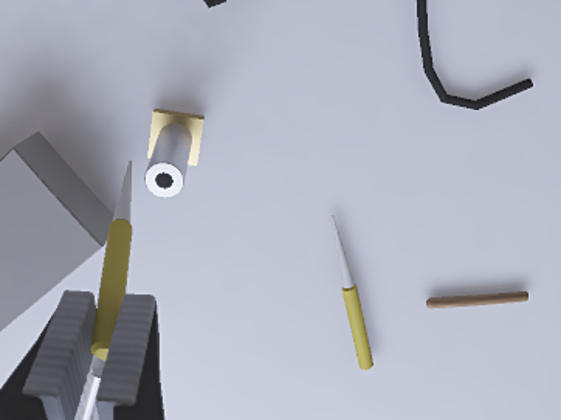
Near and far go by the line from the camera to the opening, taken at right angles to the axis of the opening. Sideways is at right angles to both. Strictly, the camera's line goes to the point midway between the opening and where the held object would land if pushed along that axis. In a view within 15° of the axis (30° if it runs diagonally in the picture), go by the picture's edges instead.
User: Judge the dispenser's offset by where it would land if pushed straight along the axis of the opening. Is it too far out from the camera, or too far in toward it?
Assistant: Too far in toward the camera, 3.4 mm.

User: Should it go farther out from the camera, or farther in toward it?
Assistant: Farther out from the camera, 3.4 mm.

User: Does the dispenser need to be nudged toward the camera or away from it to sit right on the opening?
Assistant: Away from it

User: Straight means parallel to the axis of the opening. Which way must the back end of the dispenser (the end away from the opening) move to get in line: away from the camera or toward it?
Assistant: Toward it

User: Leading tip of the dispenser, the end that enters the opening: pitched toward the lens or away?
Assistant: Toward the lens

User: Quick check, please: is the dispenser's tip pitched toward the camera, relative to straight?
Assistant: Yes

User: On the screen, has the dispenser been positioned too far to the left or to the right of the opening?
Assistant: It has been positioned too far to the left.

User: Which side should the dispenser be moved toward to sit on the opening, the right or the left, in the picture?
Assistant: right

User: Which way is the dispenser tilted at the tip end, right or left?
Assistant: Left
